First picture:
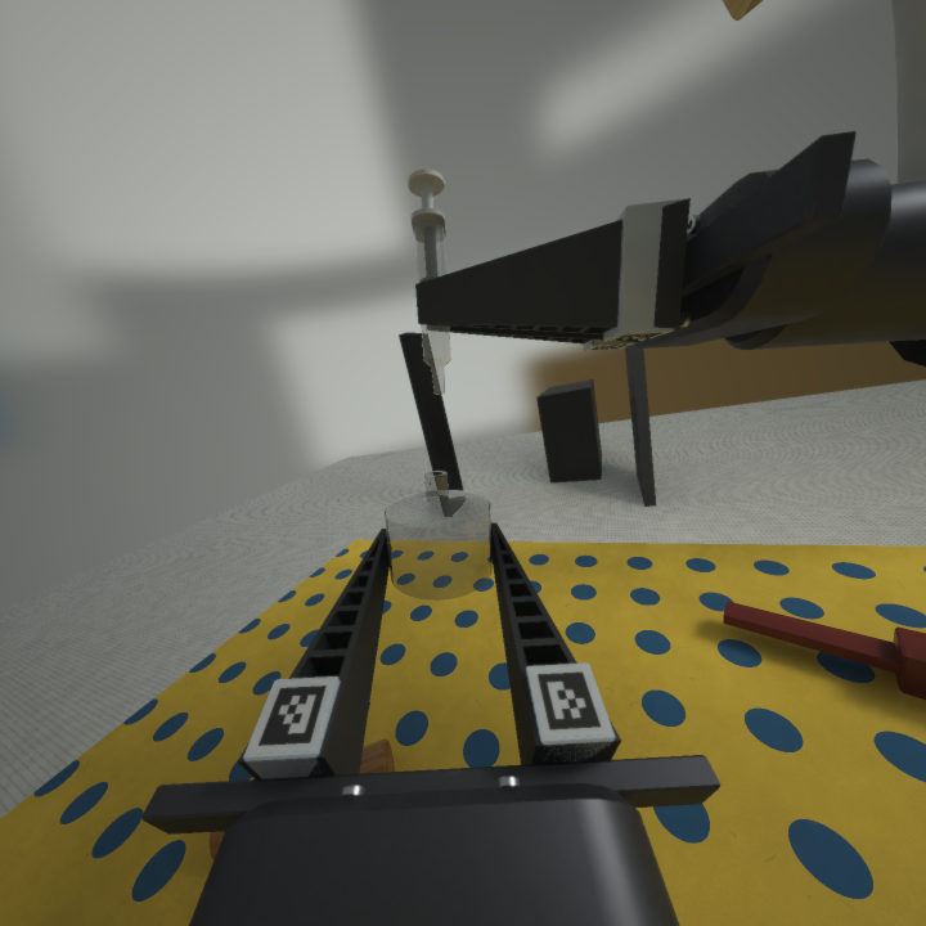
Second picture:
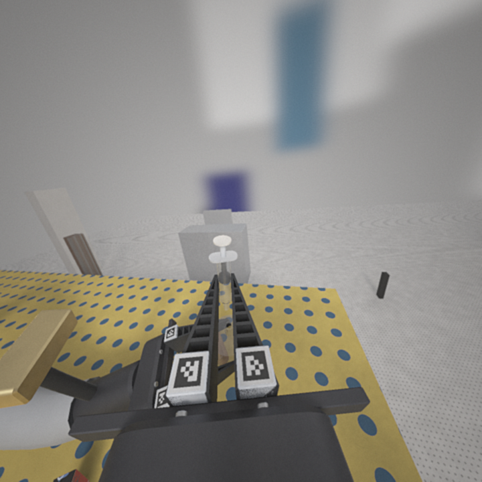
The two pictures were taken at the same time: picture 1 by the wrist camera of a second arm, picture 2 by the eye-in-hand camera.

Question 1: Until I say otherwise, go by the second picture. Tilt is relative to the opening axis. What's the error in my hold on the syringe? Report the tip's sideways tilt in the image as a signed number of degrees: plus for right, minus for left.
-2°

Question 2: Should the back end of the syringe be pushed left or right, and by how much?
Left, 2°

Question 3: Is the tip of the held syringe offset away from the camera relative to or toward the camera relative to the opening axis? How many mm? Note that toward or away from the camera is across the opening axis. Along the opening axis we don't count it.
Toward, 3.7 mm

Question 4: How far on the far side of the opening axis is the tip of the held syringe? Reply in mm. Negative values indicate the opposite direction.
-3.7
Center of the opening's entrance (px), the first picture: [435, 473]
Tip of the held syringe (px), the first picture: [439, 393]
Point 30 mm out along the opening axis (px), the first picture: [431, 405]
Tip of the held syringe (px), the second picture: [226, 308]
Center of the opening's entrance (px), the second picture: [228, 325]
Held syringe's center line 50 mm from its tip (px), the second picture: [224, 269]
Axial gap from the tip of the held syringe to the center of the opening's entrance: 35.0 mm
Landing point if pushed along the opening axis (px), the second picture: [228, 328]
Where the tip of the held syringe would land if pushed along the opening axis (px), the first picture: [444, 473]
